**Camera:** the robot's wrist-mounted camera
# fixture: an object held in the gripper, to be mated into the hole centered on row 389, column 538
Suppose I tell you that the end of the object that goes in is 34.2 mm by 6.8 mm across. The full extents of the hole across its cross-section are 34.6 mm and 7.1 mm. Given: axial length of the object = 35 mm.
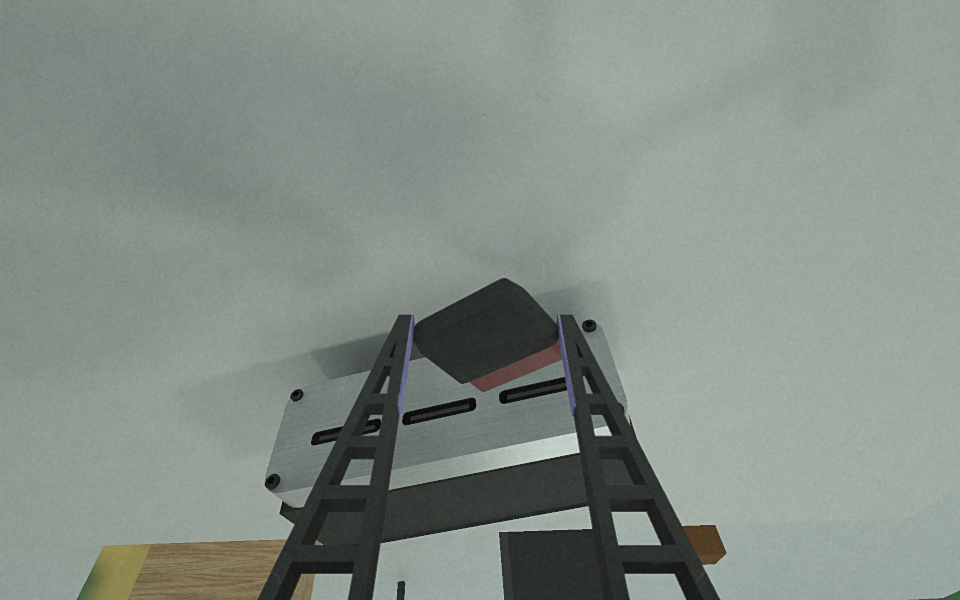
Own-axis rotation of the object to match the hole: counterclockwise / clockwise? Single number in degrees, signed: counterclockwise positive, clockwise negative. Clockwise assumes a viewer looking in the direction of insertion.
+3

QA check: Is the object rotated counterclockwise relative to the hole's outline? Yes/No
No

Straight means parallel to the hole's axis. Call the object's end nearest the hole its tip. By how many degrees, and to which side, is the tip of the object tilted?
19° to the right

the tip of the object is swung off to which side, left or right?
right

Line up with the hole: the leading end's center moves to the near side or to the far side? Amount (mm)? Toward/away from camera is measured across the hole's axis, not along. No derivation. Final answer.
20.3 mm to the far side

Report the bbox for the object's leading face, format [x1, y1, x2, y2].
[480, 343, 567, 391]

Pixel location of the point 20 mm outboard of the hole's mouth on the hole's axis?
[527, 361]

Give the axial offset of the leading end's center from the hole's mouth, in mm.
42.3

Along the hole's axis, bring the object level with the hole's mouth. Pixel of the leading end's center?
[545, 432]
